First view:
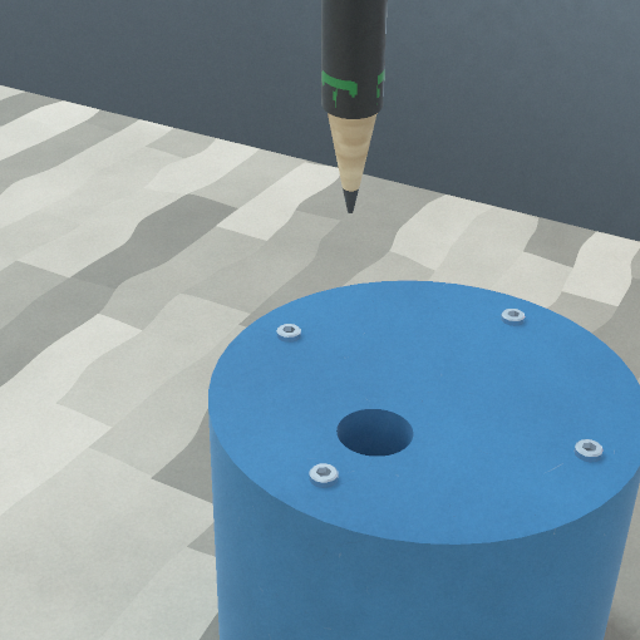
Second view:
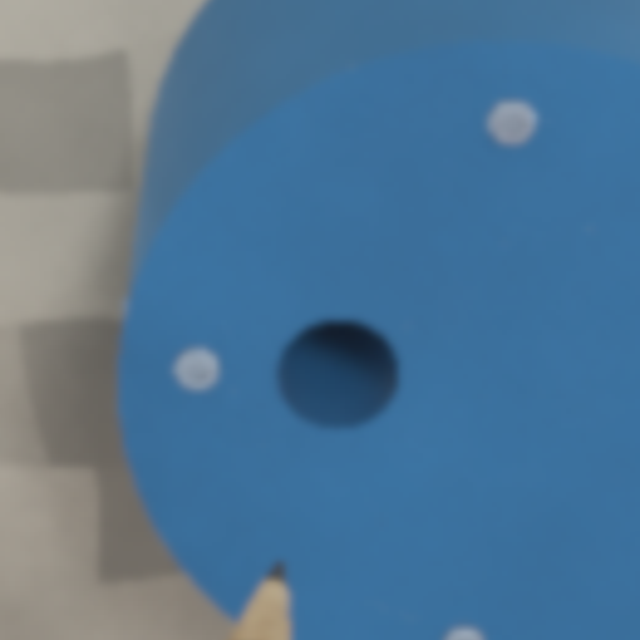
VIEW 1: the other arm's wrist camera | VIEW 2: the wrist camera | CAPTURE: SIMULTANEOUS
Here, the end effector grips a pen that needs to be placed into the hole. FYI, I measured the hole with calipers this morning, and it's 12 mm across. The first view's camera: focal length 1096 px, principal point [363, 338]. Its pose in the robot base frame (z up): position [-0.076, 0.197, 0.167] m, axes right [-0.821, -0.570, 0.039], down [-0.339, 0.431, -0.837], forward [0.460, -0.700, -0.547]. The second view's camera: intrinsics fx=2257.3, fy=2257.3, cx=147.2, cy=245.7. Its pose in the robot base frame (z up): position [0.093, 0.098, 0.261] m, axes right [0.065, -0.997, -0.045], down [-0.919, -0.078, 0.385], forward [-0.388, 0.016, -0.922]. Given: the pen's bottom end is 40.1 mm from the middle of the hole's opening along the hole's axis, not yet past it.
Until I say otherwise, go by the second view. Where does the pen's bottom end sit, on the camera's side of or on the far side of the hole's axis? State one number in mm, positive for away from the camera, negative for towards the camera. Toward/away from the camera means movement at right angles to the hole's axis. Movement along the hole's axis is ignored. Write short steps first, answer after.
The second view: leading end at [279, 564], hole at [338, 374]
The first view: leading end at [350, 211], hole at [375, 431]
Let g be the gap along the axis, d the offset away from the second view's camera, and s the offset to the right in the second view
s ≈ -5.9 mm
In the second view it looks 15.0 mm out along the axis: 0.44 g + 0.9 d + 0.03 s = 15.0
In the first view it looks 29.0 mm out along the axis: 0.79 g - 0.26 d + 0.56 s = 29.0
Solving: g = 40.0 mm, d = -2.7 mm
=> -2.7
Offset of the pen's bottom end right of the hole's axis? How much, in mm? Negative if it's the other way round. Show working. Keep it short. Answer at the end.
Leading end at [279, 564], hole at [338, 374]
Gap along the axis ≈ 40.1 mm
Pushed straight in, it lands at [276, 352]
Its miss has a component of 60.9 px left
Scale that way ≈ 10.25 px/mm
Offset = 60.9 / 10.25 = 5.9 mm
=> -5.9
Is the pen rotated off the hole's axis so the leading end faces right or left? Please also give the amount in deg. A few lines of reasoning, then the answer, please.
Leading end at [279, 564]
10 mm back along its center line: [262, 637]
If it were straight, that would be at [280, 630]
The difference has a component of 18.7 px left
At about 12.95 px/mm, that's 18.7 / 12.95 = 1.4 mm
Its tail end leans asin(1.4 / 10) = 8° that way, so its leading end points right
=> right, 8°
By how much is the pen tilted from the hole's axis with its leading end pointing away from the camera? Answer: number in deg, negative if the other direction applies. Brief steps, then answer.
If it were straight, the pen would be seen about 31° from end-on
It's seen about 35° from end-on
Its tail end leans 35 - 31 = 4° away from the camera, so its leading end points towards the camera
=> -4
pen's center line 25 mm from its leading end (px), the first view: [353, 38]
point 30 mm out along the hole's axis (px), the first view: [384, 264]
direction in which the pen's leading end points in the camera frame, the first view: [-0.02, 0.74, 0.67]
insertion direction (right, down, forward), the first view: [-0.04, 0.84, 0.55]
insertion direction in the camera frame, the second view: [0.05, -0.39, 0.92]
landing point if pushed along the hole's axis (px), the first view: [342, 447]
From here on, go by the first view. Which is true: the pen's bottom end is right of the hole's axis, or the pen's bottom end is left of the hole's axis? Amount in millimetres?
left, 5.0 mm
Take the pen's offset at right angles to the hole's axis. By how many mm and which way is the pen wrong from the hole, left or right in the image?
5.0 mm left
